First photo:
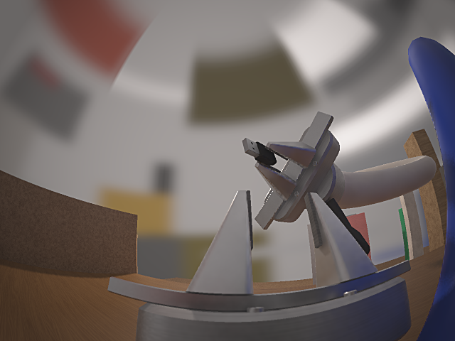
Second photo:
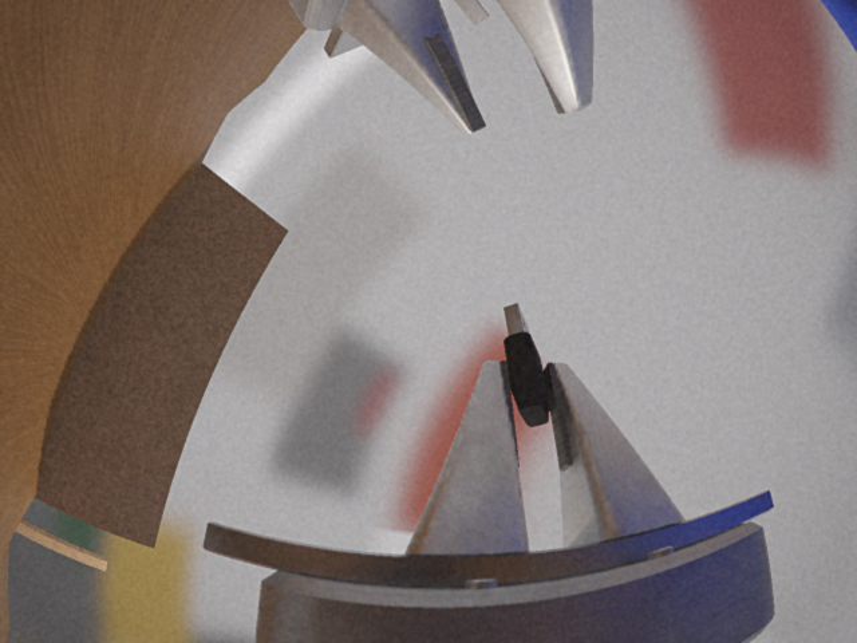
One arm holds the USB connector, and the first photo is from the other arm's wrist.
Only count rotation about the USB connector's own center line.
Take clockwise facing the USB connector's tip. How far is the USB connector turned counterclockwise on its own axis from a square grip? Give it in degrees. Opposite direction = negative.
-31
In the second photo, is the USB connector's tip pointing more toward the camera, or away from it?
away
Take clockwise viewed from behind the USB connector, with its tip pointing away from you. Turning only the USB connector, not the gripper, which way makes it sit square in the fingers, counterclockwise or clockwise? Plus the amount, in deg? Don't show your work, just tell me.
clockwise, 31°
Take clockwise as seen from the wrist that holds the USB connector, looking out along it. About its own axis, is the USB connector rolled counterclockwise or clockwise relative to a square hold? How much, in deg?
counterclockwise, 31°
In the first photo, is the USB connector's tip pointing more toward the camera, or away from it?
toward
